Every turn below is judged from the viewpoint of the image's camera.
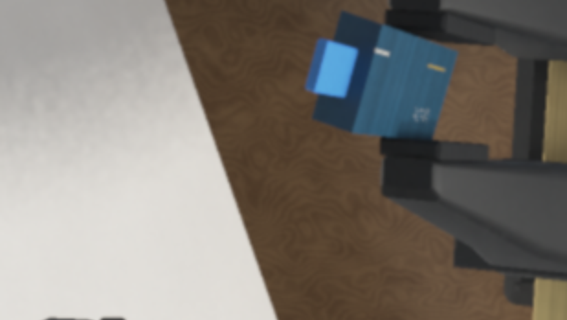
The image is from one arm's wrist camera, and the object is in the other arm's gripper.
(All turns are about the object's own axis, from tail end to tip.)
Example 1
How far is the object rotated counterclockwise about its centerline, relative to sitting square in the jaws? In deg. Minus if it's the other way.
-14.1
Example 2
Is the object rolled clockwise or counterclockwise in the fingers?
Clockwise
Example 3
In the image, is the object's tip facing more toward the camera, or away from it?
Toward
